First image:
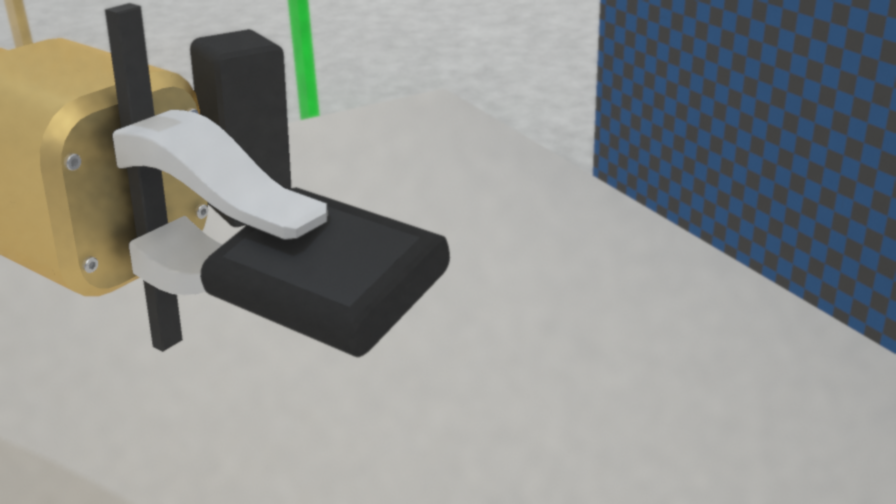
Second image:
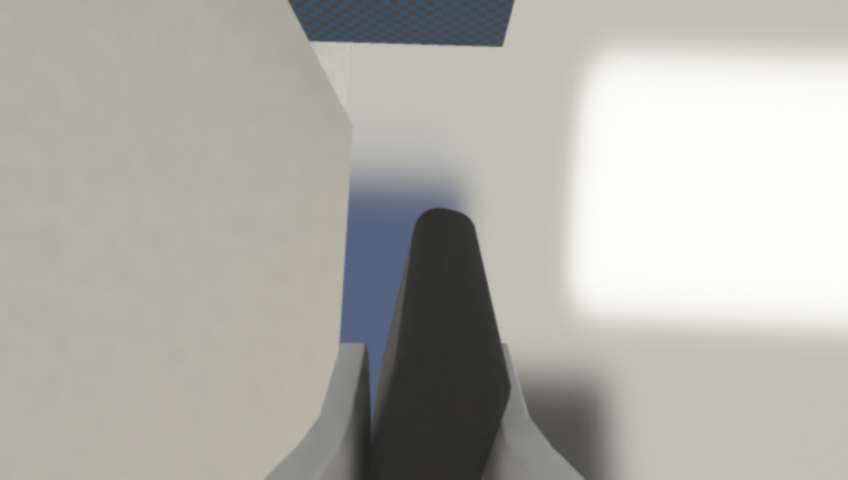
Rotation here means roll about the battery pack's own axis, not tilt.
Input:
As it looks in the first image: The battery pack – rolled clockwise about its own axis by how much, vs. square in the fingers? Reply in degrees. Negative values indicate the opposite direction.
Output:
-13
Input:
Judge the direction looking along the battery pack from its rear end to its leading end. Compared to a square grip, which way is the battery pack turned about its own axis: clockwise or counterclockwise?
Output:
clockwise
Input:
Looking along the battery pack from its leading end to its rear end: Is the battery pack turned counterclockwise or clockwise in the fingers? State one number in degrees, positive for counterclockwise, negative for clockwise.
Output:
13
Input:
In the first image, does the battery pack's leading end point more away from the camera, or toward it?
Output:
toward
